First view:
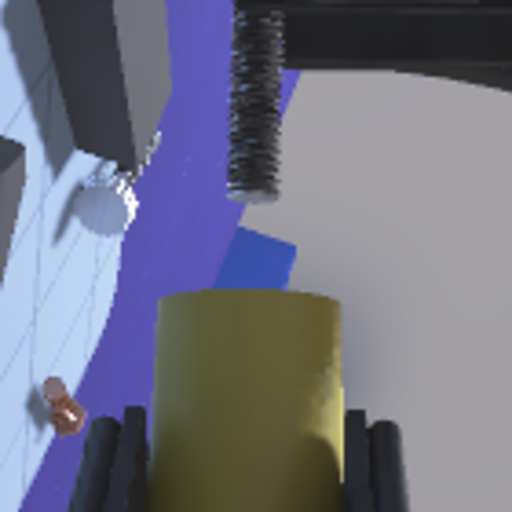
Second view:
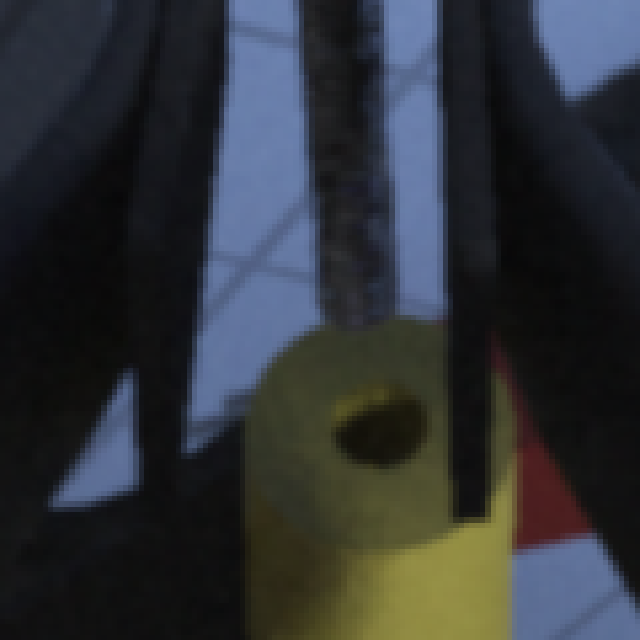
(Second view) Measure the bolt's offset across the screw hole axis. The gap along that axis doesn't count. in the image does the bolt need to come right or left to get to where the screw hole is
right
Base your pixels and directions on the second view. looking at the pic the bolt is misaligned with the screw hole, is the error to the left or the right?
to the left
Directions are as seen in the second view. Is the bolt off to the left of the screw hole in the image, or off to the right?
It's off to the left.
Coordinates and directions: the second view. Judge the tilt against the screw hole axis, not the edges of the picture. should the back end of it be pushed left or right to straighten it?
right
